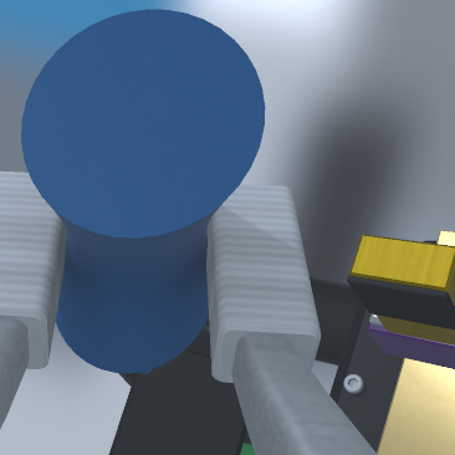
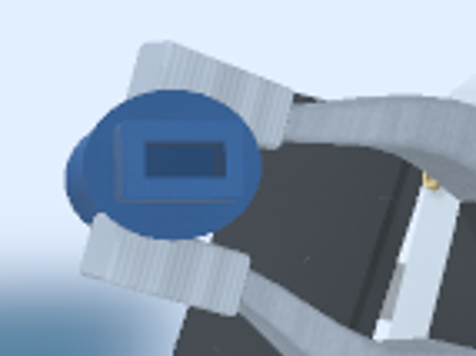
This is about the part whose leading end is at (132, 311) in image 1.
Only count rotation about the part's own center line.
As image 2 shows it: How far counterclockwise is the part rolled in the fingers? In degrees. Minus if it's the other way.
16.0
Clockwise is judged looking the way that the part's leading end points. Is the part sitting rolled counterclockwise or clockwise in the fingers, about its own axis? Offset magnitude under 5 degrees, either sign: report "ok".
clockwise
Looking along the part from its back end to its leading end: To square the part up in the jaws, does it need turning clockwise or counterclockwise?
counterclockwise
